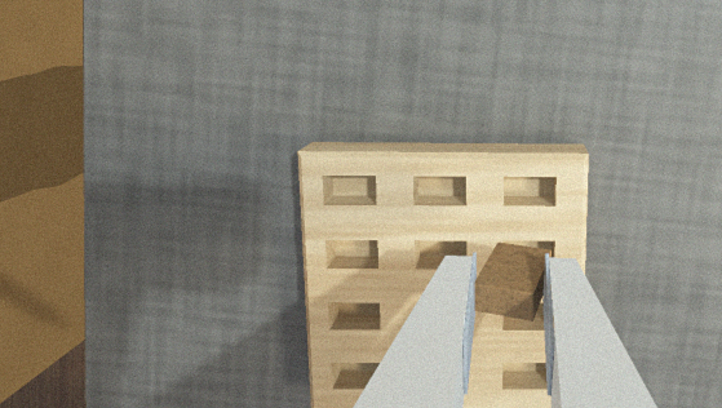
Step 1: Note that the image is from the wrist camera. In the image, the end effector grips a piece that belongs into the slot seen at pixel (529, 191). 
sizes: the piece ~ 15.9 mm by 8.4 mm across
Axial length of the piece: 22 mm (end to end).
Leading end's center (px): (524, 258)
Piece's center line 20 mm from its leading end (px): (504, 299)
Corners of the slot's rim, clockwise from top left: (503, 176), (556, 176), (555, 206), (503, 206)
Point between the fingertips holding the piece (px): (510, 276)
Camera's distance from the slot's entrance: 19.5 cm
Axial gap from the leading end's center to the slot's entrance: 29.2 mm
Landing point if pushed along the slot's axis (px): (523, 221)
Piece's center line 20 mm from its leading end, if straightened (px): (525, 291)

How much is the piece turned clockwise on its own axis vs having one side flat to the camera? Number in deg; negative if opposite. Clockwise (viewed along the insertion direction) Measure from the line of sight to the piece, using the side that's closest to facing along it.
-22

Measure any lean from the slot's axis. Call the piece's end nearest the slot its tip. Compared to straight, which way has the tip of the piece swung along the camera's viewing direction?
Toward the camera

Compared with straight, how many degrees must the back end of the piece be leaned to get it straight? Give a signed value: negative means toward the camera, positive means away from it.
-7°

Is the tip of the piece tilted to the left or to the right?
The tip is tilted to the right.

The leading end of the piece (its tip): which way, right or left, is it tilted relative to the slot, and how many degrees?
Right, 16°

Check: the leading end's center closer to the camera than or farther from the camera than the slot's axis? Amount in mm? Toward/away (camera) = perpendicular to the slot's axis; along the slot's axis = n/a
Farther, 10.5 mm

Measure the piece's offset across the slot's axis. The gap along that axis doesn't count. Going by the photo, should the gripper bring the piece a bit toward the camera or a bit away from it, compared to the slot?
A bit toward the camera, 10.5 mm.
